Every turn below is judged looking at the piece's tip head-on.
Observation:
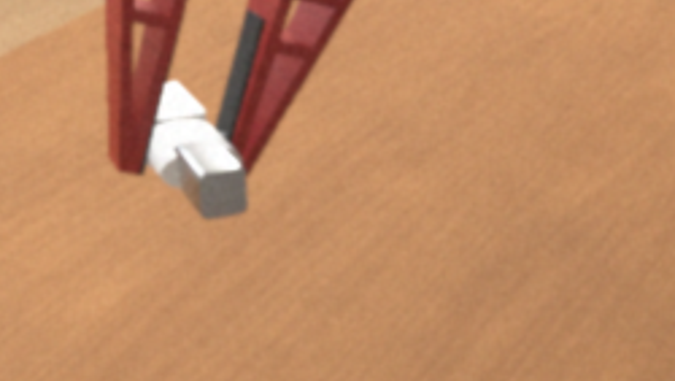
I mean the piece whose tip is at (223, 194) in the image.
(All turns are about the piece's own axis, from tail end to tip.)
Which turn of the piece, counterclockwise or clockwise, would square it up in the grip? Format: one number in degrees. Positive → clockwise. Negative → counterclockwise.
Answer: 20
